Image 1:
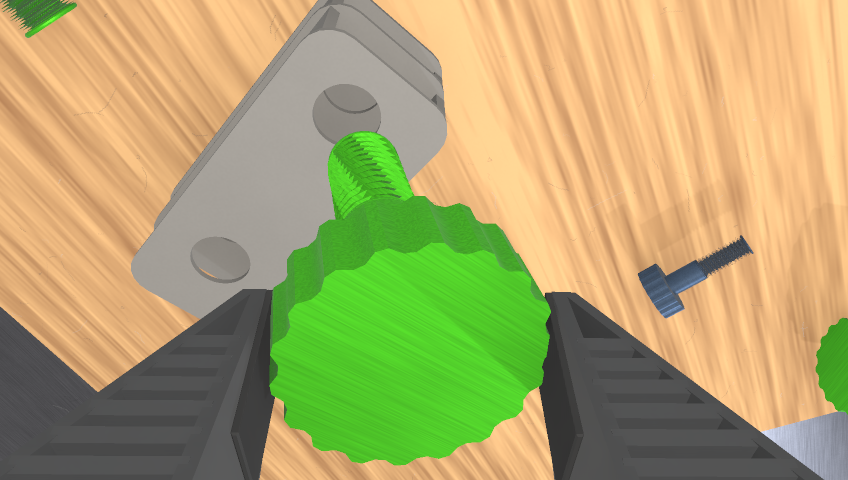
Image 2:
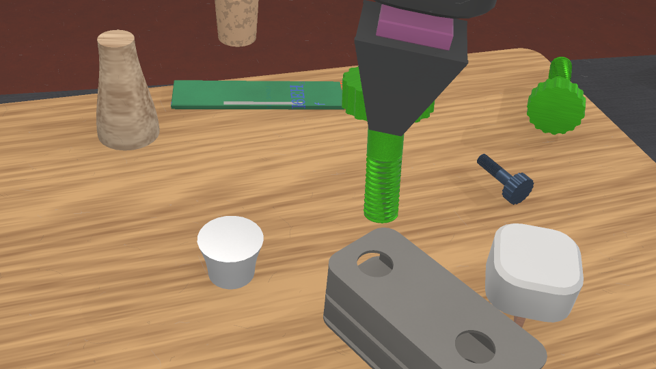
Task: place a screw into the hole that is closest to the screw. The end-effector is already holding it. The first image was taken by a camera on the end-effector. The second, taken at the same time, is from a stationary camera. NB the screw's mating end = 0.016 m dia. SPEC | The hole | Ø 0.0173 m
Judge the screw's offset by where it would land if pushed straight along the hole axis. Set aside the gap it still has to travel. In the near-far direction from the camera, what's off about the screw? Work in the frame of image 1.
It's too near the camera.

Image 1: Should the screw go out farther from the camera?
Yes

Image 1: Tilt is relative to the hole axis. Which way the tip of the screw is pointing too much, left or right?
It points too much to the left.

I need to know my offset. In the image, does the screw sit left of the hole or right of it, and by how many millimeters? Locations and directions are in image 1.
Right of it, 5.6 mm

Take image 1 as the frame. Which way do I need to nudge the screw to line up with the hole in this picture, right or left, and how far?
Left, 5.6 mm

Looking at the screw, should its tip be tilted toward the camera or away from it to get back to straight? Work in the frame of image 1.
toward

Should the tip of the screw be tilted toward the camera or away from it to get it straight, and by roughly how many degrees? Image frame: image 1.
Toward the camera, 6°

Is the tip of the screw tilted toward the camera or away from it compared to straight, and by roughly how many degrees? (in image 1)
Away from the camera, 6°
